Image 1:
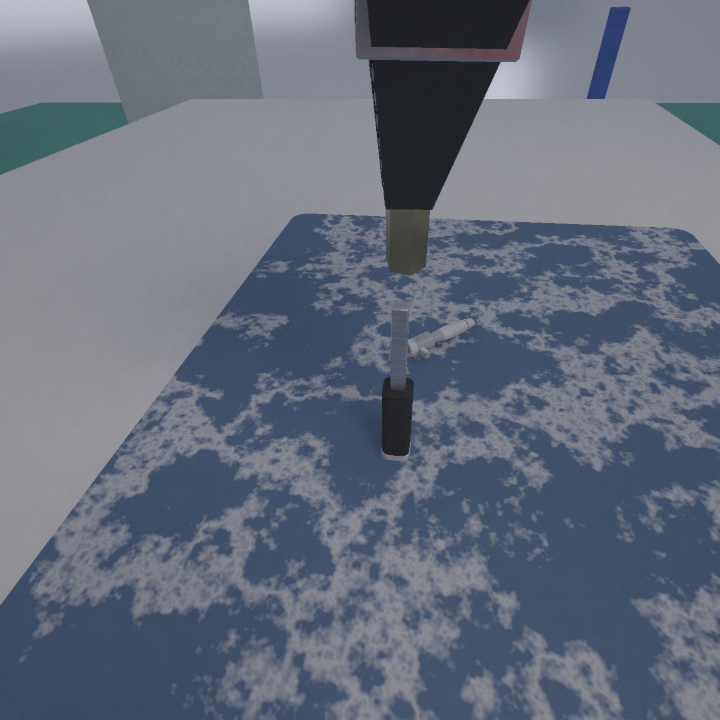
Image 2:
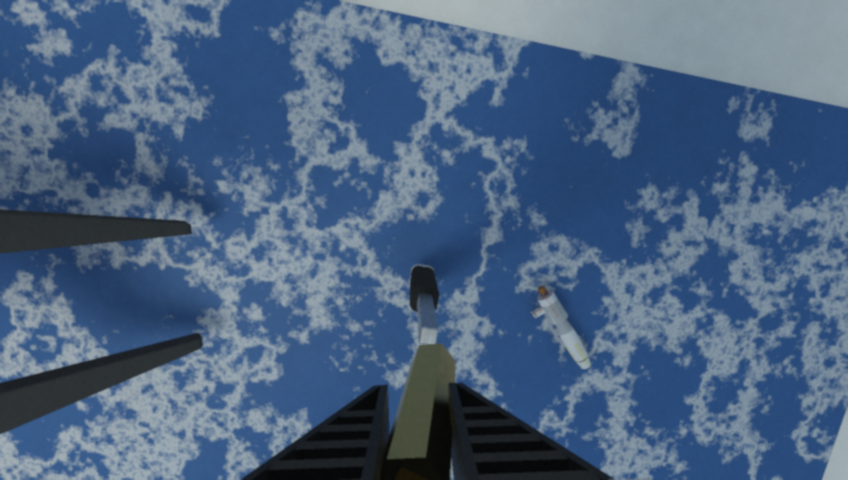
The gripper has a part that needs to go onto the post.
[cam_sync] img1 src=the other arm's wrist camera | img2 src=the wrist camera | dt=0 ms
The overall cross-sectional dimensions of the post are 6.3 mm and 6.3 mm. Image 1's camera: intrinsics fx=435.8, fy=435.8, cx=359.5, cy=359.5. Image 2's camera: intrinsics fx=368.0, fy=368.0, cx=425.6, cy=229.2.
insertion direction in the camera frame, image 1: [0.03, 0.76, 0.65]

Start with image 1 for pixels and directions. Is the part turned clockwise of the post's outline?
Yes.

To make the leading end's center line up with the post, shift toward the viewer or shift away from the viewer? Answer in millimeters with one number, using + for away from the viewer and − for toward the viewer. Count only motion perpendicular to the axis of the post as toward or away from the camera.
-1
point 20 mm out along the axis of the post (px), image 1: (402, 255)
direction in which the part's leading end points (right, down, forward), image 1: [0.05, 0.66, 0.75]
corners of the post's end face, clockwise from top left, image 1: (394, 300), (408, 301), (407, 309), (392, 308)
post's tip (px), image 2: (428, 336)
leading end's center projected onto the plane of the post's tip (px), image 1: (404, 303)
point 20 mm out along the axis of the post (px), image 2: (431, 363)
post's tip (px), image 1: (400, 304)
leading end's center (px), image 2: (433, 362)

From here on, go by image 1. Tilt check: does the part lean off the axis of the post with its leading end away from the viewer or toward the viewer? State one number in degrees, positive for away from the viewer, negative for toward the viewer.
8.2

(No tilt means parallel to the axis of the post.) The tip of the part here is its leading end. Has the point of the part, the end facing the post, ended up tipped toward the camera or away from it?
Away from it
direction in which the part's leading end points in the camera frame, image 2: [0.10, -0.12, 0.99]
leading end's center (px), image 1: (405, 263)
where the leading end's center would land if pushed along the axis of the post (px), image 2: (430, 340)
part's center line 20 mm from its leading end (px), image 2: (426, 398)
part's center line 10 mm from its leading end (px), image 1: (406, 238)
